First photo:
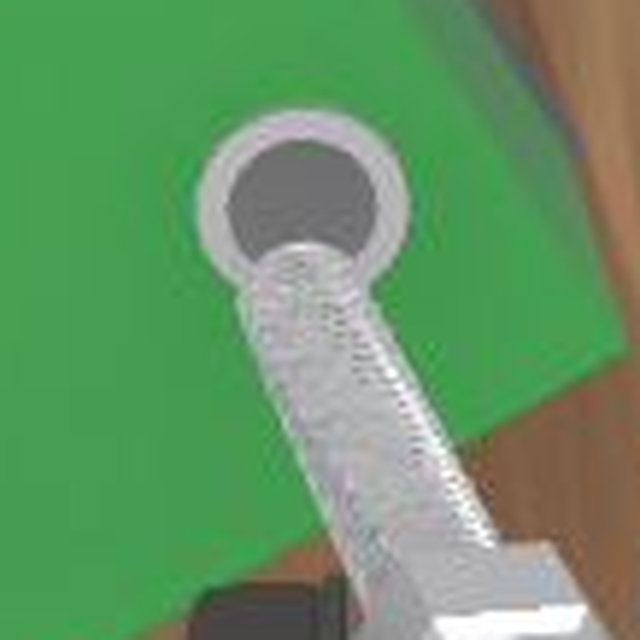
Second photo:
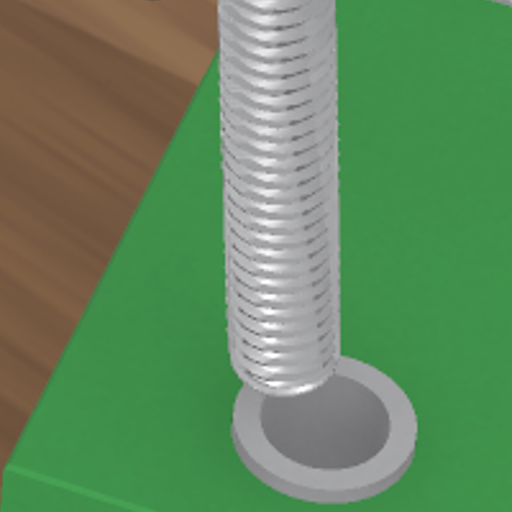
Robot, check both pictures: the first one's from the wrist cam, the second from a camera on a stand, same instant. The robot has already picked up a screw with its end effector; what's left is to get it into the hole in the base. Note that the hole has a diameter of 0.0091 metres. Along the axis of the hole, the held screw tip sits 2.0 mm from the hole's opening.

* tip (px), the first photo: x=299, y=299
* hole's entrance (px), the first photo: x=302, y=209
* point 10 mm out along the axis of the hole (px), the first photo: x=309, y=269
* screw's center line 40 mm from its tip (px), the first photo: x=435, y=580
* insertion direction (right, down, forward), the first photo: [-0.09, -0.31, 0.95]
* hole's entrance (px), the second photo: x=325, y=420
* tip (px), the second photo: x=284, y=355
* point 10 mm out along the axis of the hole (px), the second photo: x=338, y=324
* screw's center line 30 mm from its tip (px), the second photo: x=278, y=83
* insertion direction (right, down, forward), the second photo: [0.01, 0.72, 0.69]
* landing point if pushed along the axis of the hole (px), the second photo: x=282, y=374
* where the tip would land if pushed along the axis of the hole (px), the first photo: x=298, y=287
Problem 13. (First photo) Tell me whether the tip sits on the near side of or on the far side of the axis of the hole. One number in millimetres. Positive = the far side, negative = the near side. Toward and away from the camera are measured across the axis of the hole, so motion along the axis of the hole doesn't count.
5.0
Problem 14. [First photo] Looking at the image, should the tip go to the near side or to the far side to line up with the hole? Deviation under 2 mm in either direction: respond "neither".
near side
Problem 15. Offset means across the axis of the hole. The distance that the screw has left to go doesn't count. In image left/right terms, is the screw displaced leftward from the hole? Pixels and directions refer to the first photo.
Yes
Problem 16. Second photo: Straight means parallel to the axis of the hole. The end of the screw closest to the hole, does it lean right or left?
It leans right.
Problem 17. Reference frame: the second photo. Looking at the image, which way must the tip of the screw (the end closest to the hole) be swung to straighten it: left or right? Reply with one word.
left
